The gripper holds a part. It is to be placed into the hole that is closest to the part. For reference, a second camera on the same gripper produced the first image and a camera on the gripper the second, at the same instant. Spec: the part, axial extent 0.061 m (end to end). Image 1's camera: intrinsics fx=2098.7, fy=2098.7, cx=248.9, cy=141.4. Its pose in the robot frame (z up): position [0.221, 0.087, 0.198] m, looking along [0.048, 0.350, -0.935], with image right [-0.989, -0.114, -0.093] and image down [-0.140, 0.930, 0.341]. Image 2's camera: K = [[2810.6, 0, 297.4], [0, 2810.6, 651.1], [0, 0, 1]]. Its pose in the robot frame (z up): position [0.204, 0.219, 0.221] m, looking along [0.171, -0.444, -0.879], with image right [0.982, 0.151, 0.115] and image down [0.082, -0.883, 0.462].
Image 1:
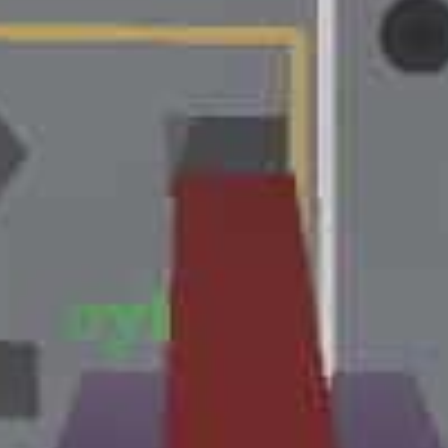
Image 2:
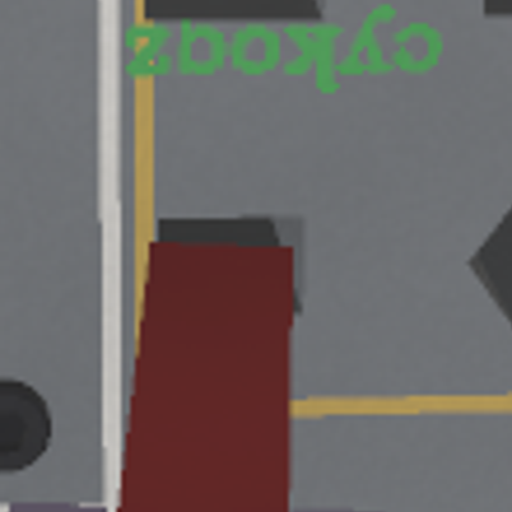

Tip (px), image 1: (234, 211)
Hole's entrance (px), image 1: (226, 157)
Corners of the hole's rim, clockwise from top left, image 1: (164, 115), (287, 117), (288, 198), (166, 196)
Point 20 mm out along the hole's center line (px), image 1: (199, 246)
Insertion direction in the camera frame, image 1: [0.09, -0.34, 0.94]
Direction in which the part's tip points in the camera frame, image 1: [-0.02, -0.27, 0.96]
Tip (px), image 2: (220, 289)
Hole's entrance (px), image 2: (231, 267)
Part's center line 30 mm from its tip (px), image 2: (206, 494)
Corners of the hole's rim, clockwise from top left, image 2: (157, 218), (305, 216), (303, 314), (157, 317)
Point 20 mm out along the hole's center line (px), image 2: (259, 370)
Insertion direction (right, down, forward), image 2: [-0.11, -0.46, 0.88]
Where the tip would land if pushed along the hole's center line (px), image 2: (209, 247)
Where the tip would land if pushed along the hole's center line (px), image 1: (244, 174)
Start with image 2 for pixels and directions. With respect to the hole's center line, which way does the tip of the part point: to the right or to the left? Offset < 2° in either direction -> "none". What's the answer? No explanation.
Right
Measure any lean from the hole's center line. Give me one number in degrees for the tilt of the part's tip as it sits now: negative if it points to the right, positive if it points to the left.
-8°
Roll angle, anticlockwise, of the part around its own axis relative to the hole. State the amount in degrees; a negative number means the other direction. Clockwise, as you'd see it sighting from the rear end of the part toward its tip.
-1
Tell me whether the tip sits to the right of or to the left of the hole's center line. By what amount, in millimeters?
Left, 1.2 mm
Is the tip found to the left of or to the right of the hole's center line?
Left
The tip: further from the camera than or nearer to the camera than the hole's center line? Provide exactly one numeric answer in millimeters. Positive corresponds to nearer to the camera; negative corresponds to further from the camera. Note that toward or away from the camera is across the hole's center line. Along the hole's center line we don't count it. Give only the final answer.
1.9
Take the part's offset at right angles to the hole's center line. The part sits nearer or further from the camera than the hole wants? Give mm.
Nearer, 1.9 mm.
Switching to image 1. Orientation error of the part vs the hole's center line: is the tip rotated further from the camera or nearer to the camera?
Further
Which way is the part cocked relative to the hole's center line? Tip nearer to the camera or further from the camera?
Further
